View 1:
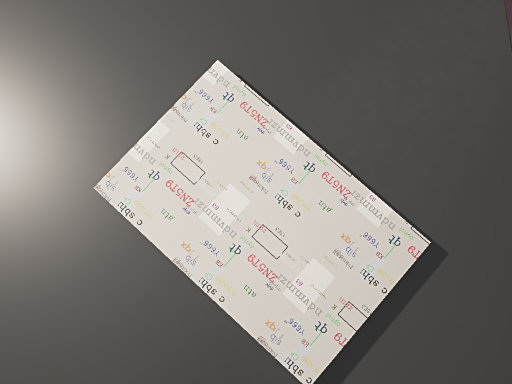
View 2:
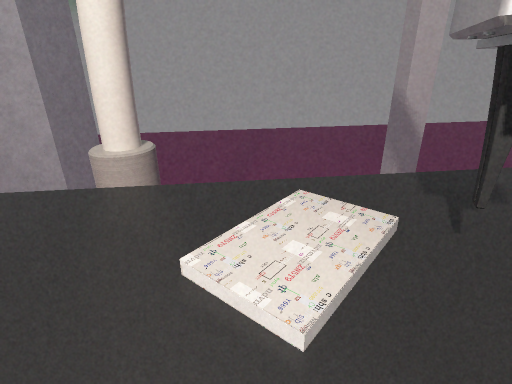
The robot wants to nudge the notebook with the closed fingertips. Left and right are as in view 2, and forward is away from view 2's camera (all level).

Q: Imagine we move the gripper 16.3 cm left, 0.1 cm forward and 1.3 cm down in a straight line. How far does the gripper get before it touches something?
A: All the way
